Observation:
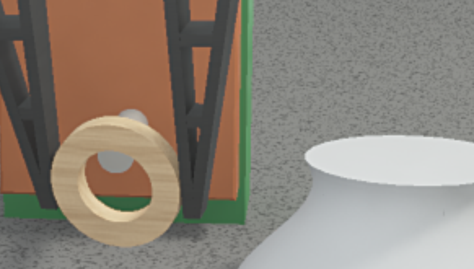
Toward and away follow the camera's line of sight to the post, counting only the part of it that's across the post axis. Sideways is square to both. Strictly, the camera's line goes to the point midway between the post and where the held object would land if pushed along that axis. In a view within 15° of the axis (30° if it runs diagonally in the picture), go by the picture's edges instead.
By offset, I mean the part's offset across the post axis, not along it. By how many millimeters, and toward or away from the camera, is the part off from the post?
4 mm toward the camera.
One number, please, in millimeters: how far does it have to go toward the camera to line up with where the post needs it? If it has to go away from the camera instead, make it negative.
-4 mm
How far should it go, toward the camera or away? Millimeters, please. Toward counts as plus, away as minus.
-4 mm
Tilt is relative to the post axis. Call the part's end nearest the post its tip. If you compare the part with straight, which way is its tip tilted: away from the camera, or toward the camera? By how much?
Toward the camera, 16 degrees
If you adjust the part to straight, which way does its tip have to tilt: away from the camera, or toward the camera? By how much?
Away from the camera, 16 degrees
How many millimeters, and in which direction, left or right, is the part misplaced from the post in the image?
4 mm, right
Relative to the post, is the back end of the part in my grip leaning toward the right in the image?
No
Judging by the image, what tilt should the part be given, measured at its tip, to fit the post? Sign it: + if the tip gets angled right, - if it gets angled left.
-5°
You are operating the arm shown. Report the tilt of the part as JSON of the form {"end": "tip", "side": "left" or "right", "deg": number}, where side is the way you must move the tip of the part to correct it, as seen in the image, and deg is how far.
{"end": "tip", "side": "left", "deg": 5}
